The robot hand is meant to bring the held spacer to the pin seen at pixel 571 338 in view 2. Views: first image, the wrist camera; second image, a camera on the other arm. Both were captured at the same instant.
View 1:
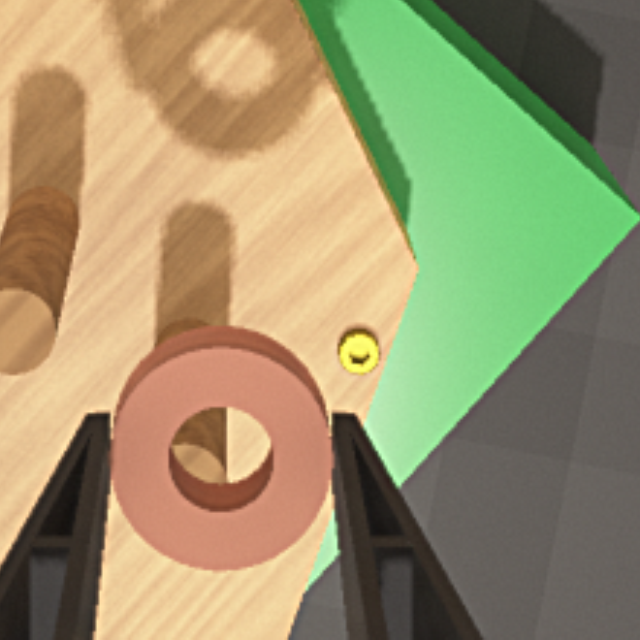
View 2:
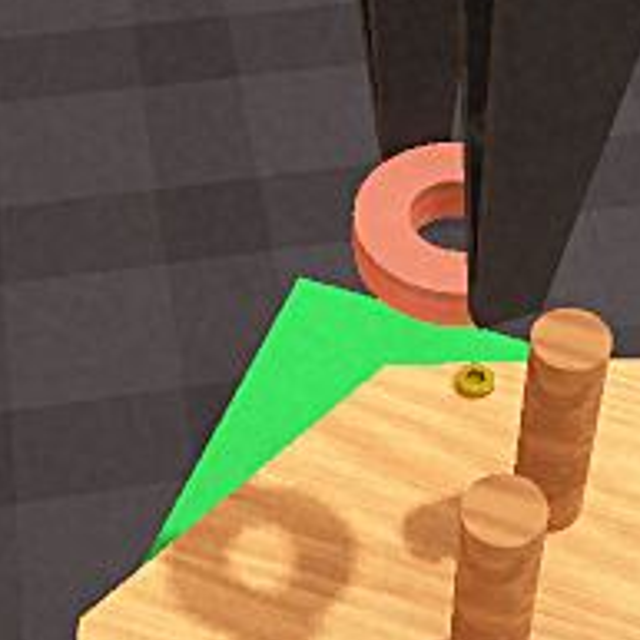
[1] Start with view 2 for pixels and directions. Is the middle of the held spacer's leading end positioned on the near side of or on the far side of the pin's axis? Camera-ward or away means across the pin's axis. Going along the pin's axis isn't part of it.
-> Near side
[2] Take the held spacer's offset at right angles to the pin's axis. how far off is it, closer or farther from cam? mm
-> closer, 3.2 mm
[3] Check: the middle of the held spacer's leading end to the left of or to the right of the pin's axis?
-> Left
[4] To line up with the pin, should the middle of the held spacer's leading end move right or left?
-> Right
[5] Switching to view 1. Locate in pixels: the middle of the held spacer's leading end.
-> [221, 432]
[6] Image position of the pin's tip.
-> [184, 487]
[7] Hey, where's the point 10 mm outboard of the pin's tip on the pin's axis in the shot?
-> [182, 535]
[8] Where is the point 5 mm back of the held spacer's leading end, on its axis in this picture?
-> [221, 456]
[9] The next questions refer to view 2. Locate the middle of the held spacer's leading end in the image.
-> [456, 251]
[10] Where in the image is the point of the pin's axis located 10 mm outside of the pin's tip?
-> [580, 281]
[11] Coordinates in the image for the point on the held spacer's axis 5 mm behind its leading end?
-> [458, 218]
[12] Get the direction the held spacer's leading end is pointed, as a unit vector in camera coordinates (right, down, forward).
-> [-0.04, 0.60, 0.80]
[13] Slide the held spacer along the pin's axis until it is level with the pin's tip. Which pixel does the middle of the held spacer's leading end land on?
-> [450, 347]
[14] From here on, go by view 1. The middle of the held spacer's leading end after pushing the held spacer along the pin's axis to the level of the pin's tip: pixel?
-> [220, 363]
